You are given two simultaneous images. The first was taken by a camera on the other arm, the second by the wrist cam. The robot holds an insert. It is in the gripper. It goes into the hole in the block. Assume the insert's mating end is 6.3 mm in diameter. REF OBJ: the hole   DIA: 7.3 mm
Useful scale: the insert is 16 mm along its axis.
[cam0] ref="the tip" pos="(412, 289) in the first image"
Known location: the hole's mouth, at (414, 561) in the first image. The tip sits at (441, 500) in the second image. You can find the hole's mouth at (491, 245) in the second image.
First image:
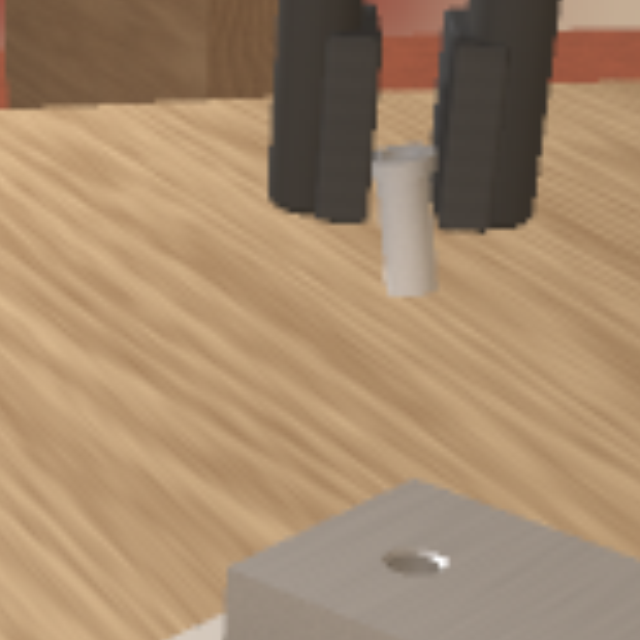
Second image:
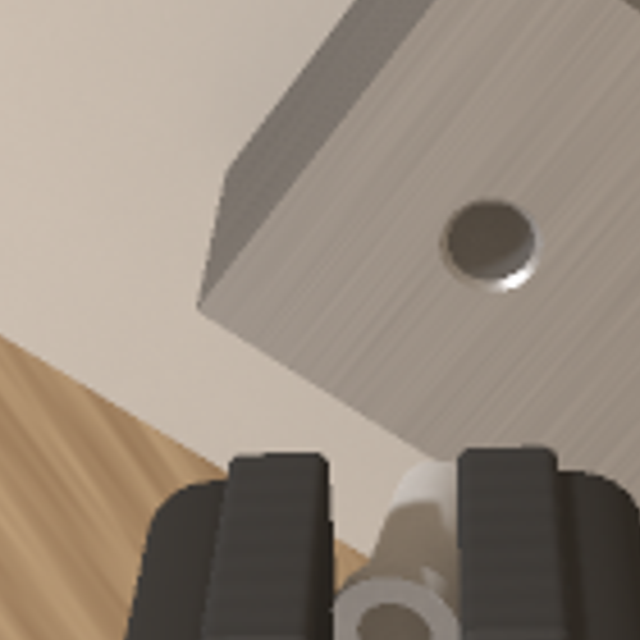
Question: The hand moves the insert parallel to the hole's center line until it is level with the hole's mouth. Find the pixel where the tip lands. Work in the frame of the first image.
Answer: (384, 565)

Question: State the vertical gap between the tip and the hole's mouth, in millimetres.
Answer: 36.8 mm

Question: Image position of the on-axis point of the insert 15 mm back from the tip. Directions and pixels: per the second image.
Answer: (398, 624)

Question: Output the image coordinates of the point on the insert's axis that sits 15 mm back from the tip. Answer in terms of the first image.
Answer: (401, 163)

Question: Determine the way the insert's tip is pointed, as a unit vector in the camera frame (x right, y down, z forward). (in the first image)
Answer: [0.11, 0.84, 0.54]

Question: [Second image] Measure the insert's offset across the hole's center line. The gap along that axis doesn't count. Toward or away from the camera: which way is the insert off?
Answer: Away from the camera

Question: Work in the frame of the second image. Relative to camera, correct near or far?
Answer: Near

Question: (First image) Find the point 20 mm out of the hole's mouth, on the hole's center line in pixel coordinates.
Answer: (430, 418)

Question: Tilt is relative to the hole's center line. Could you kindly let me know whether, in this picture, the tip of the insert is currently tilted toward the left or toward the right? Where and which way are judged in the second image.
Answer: The tip is tilted toward the right.

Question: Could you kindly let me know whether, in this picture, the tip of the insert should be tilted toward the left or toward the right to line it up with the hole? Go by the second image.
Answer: The tip should be tilted toward the left.

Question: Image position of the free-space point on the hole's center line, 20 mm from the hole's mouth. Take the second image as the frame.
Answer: (496, 360)

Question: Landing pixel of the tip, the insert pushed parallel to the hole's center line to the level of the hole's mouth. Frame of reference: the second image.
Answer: (442, 263)
